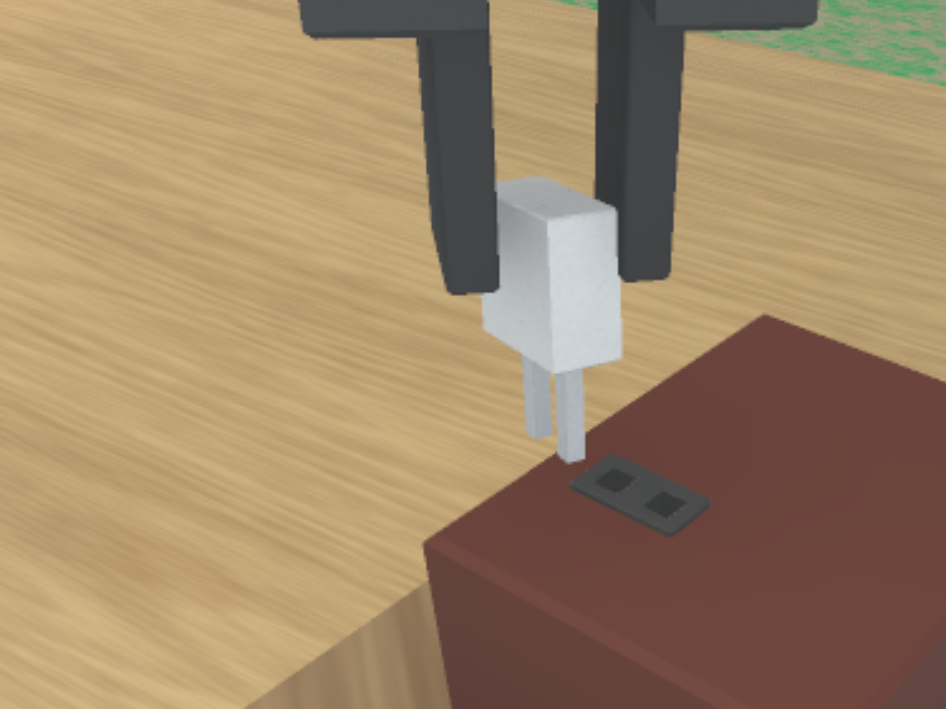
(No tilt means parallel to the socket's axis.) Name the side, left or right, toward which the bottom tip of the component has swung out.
left
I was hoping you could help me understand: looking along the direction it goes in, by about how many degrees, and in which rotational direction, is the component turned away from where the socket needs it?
17° clockwise
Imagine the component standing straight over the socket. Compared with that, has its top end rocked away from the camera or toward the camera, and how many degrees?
Away from the camera, 10 degrees.
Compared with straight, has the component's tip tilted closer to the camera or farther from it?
Closer to the camera.
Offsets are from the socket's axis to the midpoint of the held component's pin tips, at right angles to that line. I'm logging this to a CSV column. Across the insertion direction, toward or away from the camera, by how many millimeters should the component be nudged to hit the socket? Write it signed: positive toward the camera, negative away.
4.6
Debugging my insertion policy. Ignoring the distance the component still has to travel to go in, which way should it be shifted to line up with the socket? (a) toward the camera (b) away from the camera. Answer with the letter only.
a
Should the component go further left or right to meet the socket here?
right
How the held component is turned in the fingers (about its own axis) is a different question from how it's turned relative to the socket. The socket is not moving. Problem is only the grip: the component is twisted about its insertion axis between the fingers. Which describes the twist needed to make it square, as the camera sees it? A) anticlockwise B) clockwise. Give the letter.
B
